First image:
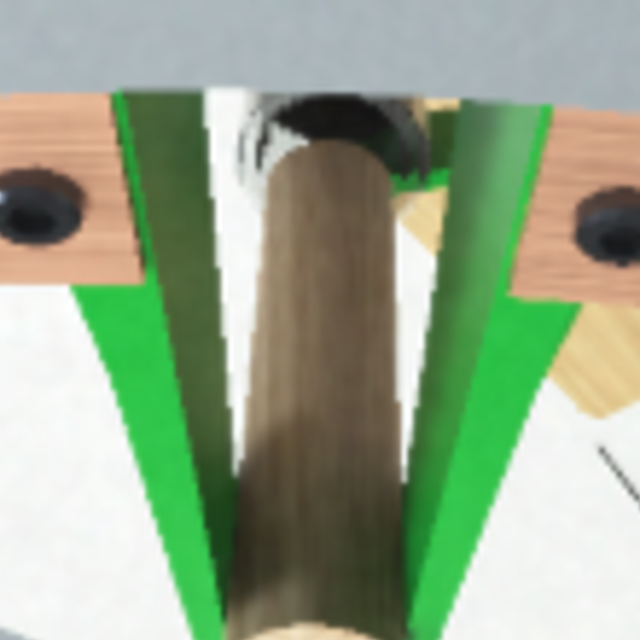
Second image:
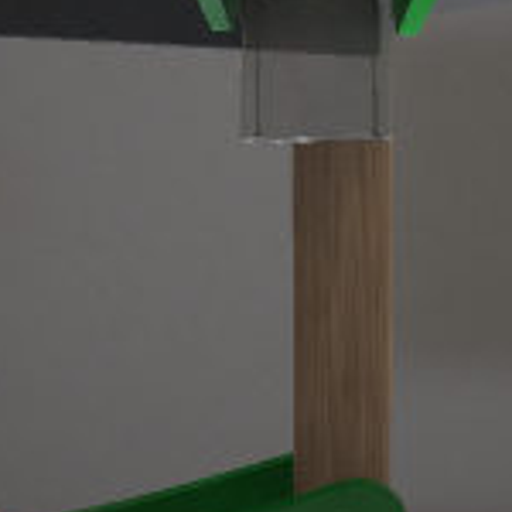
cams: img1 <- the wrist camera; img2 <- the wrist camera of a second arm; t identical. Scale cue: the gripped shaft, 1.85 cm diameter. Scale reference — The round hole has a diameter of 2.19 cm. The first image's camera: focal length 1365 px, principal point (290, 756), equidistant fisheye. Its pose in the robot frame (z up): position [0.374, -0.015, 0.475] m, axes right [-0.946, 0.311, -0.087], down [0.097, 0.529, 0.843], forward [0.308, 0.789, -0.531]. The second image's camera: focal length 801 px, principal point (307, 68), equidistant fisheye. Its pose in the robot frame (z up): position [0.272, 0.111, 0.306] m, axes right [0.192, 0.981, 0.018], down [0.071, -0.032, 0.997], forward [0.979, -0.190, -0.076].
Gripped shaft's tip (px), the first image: (329, 193)
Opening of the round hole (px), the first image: (332, 165)
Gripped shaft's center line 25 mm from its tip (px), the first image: (326, 296)
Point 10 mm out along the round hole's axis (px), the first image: (331, 202)
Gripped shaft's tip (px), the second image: (342, 142)
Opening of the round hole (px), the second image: (317, 140)
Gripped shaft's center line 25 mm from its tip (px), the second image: (342, 277)
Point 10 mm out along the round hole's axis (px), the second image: (317, 195)
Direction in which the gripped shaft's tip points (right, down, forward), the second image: [0.00, -0.99, 0.13]
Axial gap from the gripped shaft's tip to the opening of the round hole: 0.3 mm
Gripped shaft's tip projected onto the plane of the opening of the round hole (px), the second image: (342, 140)
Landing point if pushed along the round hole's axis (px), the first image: (329, 192)

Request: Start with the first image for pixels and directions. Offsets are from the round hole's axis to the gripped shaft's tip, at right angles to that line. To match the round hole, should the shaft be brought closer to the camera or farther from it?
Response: Closer

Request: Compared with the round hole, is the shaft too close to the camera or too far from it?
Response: Too far

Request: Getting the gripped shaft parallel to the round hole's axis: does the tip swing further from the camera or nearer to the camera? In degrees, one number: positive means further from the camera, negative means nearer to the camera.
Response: 0
